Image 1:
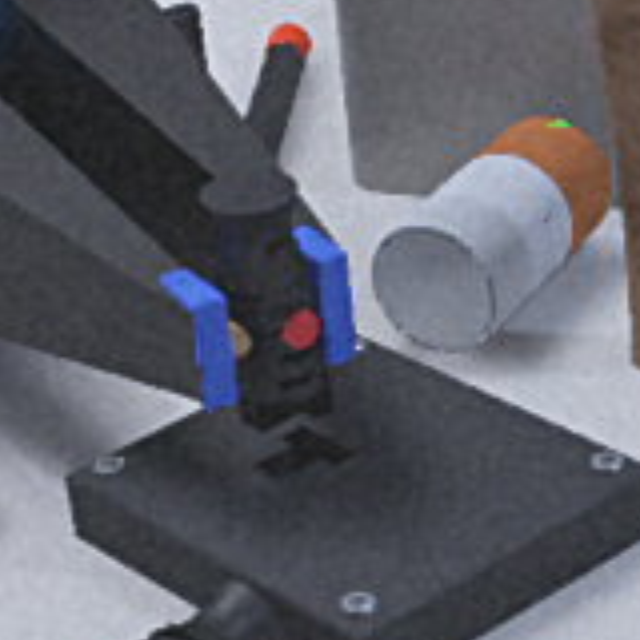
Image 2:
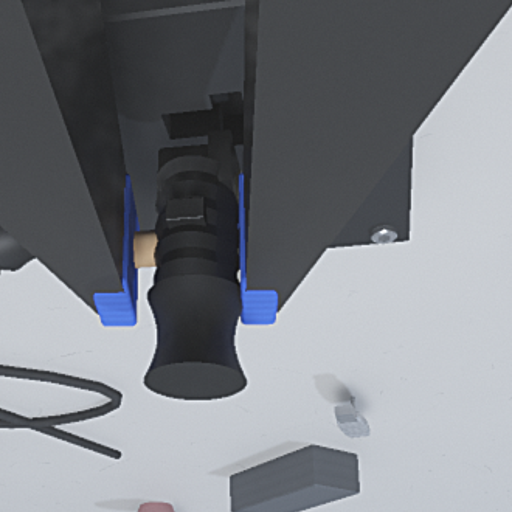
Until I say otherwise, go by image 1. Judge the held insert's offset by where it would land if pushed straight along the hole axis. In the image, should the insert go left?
No
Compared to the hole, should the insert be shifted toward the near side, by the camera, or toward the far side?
Toward the near side, 1 mm.
